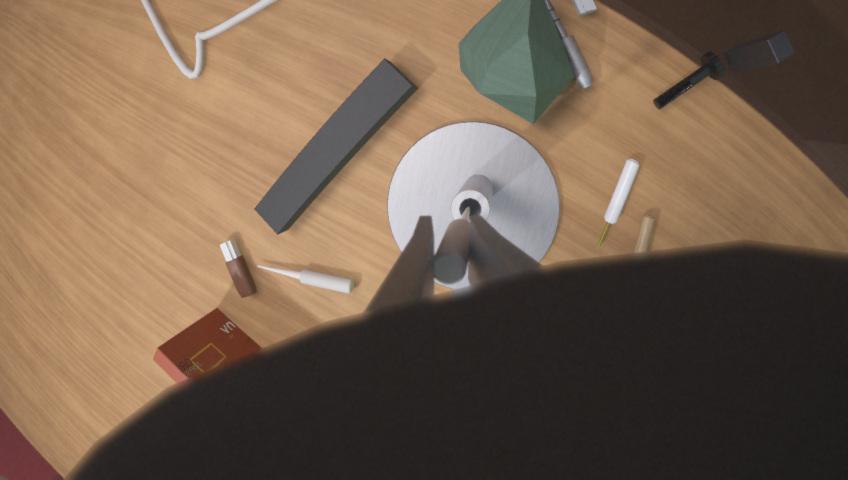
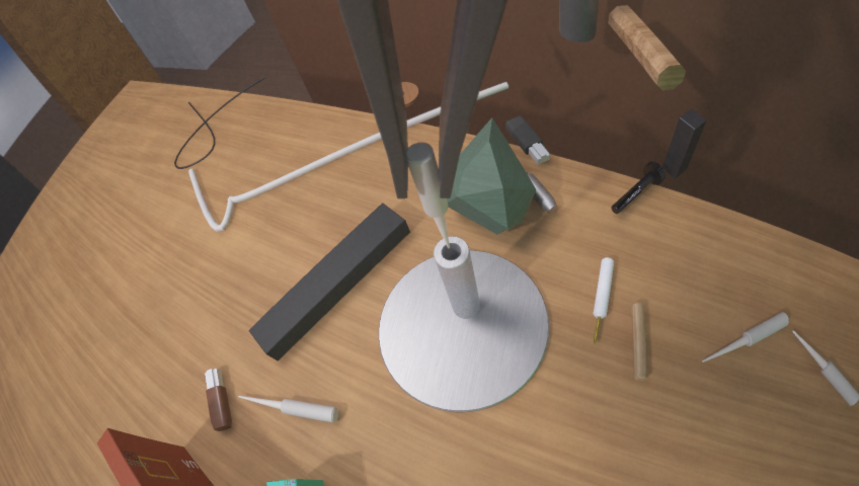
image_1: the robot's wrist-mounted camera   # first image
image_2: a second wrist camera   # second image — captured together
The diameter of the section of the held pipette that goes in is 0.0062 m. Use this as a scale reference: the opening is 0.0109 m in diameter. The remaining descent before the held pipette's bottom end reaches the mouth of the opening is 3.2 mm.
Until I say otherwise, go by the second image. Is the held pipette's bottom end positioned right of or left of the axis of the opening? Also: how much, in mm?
0.6 mm left
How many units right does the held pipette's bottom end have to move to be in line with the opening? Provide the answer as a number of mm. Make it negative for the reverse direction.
0.6
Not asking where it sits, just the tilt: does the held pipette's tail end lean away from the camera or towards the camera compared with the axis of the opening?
towards
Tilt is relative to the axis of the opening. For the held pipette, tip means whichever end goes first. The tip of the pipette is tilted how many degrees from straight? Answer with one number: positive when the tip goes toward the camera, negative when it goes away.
-3°
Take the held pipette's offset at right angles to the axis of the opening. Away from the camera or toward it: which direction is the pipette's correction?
Toward the camera.
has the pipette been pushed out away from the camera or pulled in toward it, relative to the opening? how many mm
pushed out away from the camera, 1.1 mm
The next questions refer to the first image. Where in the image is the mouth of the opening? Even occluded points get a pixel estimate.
(470, 209)
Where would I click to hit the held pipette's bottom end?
(468, 208)
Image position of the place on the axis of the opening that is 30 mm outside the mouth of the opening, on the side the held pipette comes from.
(465, 221)
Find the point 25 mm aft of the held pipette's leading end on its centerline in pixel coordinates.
(463, 221)
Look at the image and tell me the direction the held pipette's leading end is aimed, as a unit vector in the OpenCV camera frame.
[0.17, -0.30, 0.94]
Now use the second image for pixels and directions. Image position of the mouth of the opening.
(451, 251)
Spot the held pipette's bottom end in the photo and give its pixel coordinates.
(448, 247)
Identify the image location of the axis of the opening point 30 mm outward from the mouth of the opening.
(442, 220)
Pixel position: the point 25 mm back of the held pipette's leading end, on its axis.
(441, 224)
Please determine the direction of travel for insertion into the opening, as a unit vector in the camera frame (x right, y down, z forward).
[0.18, 0.50, 0.85]
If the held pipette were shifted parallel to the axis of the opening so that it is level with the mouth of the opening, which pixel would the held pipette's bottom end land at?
(449, 250)
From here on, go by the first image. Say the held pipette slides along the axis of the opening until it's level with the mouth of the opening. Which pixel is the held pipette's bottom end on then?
(468, 207)
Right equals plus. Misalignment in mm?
-0.8 mm
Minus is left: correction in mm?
0.8 mm
